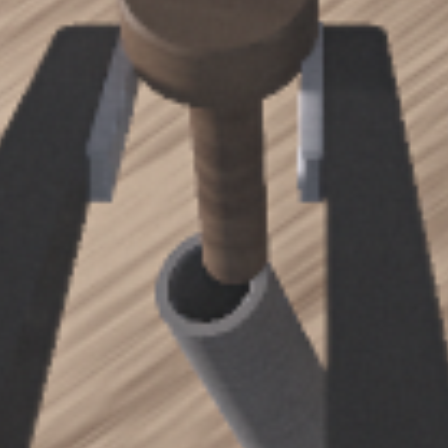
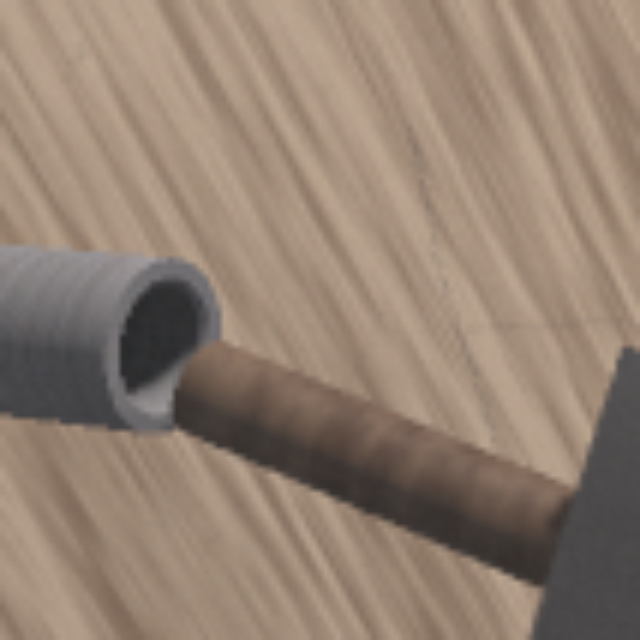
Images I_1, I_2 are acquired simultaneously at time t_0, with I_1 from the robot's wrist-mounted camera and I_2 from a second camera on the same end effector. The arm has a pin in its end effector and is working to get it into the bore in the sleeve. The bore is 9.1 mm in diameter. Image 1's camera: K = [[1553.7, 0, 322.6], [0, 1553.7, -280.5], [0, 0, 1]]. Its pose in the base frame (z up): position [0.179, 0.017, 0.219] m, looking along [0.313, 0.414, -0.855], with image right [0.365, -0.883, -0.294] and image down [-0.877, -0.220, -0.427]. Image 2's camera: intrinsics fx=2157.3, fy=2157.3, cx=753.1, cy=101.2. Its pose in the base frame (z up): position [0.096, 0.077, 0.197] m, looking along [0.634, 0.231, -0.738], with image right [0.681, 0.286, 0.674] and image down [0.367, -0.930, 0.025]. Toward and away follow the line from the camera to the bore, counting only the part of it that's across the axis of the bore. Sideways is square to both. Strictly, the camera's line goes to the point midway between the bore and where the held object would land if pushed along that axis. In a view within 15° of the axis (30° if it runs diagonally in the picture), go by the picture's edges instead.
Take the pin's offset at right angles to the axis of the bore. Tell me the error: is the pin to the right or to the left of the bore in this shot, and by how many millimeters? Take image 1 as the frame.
To the right, 3.7 millimeters
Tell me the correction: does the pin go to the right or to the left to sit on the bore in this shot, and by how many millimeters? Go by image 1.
To the left, 3.7 millimeters
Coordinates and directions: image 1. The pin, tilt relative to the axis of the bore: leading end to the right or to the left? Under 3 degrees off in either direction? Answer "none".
Left
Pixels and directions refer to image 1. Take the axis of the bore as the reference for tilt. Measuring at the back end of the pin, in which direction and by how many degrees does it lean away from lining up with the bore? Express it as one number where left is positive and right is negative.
-12°
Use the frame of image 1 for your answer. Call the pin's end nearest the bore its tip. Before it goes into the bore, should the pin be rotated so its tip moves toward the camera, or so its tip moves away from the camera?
It should be rotated so its tip moves toward the camera.
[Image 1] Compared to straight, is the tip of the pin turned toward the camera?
No
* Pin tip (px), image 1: x=235, y=253
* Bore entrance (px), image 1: x=211, y=280
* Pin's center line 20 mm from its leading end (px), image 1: x=228, y=146
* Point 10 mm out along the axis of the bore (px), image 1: x=183, y=230
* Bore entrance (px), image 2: x=165, y=346
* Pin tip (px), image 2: x=204, y=386
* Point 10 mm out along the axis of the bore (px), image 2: x=277, y=358
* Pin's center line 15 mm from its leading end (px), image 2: x=370, y=457
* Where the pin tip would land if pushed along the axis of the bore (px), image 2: x=182, y=384
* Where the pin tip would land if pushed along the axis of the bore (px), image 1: x=241, y=263
